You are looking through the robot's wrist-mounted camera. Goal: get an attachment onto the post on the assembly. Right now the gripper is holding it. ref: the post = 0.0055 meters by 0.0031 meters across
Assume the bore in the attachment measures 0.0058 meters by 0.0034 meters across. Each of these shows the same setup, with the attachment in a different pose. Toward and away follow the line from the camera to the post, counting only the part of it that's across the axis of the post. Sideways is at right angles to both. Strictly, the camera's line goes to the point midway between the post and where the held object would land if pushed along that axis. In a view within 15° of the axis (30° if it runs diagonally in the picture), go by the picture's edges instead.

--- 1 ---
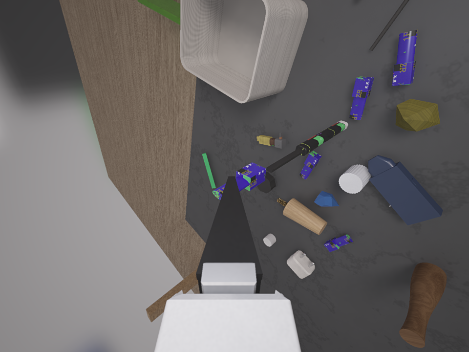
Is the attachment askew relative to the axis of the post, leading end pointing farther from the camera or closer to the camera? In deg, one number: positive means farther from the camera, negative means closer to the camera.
1
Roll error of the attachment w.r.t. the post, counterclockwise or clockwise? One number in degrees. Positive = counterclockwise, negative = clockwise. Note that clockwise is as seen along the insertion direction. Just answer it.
5
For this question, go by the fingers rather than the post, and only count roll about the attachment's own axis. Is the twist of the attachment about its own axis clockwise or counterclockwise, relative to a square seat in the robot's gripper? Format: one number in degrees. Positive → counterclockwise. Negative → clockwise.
0
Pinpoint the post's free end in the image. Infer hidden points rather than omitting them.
(269, 170)
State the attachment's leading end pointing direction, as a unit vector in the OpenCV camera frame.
[0.69, -0.39, 0.61]
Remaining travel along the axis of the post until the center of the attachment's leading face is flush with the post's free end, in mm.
11.6 mm

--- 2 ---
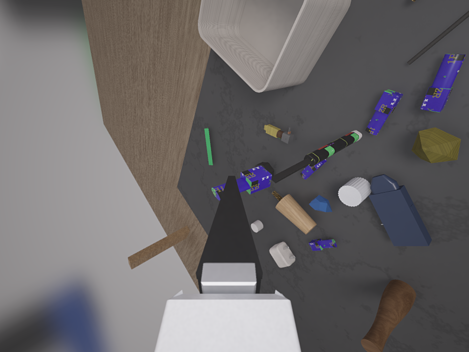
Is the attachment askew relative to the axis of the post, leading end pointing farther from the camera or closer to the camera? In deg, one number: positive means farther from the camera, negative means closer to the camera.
-8
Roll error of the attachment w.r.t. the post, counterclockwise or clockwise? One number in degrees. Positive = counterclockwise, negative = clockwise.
13
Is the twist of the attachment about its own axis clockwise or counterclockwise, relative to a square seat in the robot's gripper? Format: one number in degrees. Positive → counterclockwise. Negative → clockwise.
-4
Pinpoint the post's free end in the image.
(273, 179)
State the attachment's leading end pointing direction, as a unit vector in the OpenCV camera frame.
[0.86, -0.29, 0.43]
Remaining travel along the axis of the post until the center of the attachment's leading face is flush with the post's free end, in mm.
7.3 mm
